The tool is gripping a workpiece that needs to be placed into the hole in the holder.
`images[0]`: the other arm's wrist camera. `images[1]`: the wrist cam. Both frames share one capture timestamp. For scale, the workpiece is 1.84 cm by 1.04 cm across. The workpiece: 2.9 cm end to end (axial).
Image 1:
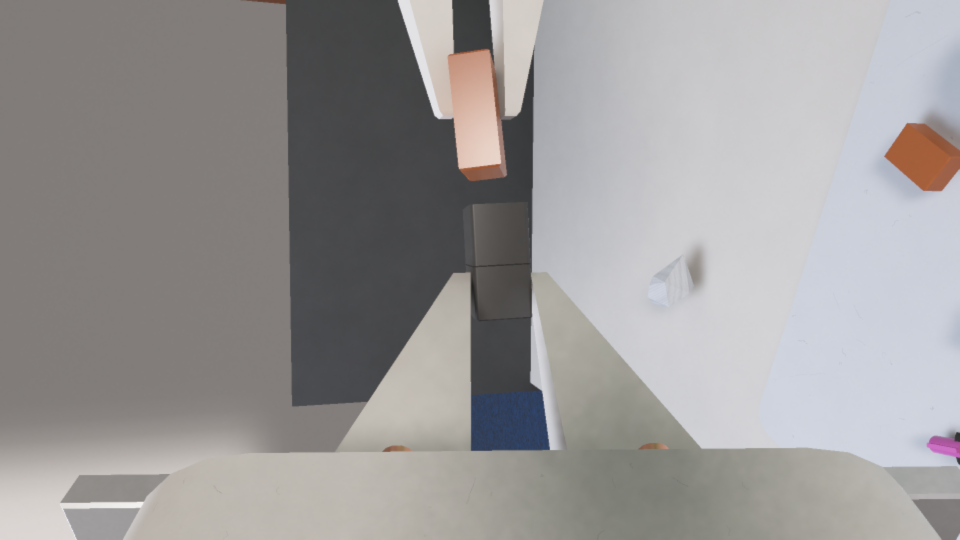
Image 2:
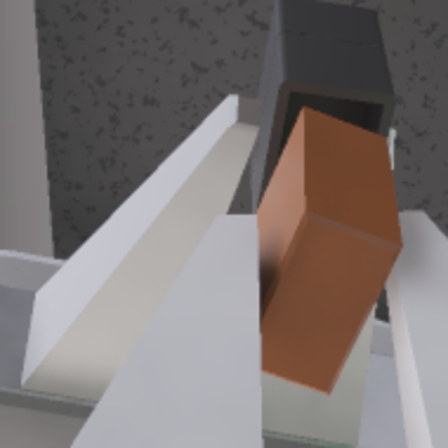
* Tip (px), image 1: [484, 174]
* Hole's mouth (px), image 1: [493, 206]
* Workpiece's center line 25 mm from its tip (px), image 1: [474, 78]
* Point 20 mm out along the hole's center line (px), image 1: [489, 127]
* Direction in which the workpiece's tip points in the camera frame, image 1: [0.10, 0.99, -0.02]
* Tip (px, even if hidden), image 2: [314, 188]
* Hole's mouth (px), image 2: [322, 169]
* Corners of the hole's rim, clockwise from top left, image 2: [290, 90], [384, 104], [353, 244], [263, 232]
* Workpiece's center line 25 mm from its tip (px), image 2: [317, 290]
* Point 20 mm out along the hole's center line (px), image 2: [331, 253]
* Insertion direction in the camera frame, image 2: [-0.01, -0.50, 0.87]
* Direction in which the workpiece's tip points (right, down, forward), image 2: [0.02, -0.44, 0.90]
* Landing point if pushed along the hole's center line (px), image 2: [311, 156]
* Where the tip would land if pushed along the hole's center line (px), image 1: [486, 206]
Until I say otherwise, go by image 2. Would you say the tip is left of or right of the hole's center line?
Left
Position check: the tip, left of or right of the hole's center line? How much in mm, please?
Left, 1.2 mm
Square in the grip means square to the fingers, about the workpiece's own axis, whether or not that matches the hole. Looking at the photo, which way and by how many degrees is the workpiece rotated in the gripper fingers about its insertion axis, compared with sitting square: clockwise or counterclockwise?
clockwise, 23°
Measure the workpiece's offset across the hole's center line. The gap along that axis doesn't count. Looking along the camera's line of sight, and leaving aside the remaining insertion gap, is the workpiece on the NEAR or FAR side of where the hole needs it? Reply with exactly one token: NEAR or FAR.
NEAR
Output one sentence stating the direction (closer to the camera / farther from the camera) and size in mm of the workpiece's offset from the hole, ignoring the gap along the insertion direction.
The workpiece is 2.0 mm closer to the camera.
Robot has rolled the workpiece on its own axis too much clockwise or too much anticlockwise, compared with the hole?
clockwise
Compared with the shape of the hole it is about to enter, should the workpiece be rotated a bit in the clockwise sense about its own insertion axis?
No
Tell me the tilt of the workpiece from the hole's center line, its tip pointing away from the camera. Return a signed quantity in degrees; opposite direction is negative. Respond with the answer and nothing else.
4
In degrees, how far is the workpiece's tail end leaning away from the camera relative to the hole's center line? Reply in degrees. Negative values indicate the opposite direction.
-4
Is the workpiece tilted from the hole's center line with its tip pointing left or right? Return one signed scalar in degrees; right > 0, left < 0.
1
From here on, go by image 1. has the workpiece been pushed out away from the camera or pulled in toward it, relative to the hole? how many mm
pushed out away from the camera, 1.4 mm
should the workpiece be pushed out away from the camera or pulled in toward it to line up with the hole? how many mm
pulled in toward the camera, 1.4 mm
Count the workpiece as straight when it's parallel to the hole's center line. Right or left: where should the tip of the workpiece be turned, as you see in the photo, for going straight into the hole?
left
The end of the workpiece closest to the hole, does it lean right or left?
It leans right.
